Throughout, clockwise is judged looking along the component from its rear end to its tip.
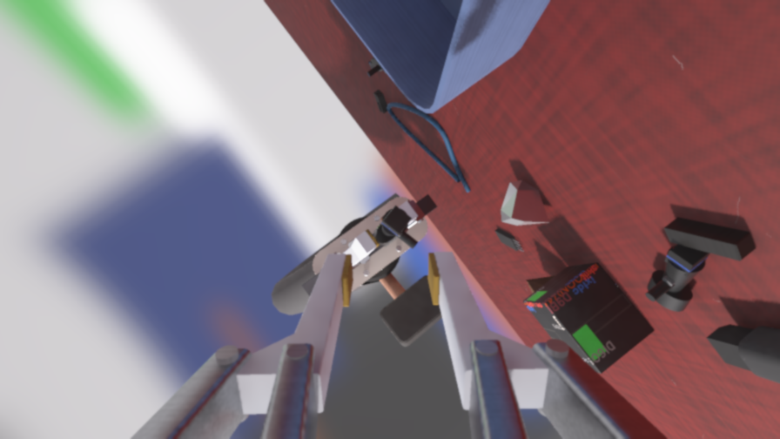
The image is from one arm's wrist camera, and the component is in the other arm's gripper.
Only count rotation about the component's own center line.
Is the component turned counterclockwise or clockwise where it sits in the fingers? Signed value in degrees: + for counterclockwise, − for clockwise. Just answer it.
-15
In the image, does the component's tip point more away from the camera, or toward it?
Toward
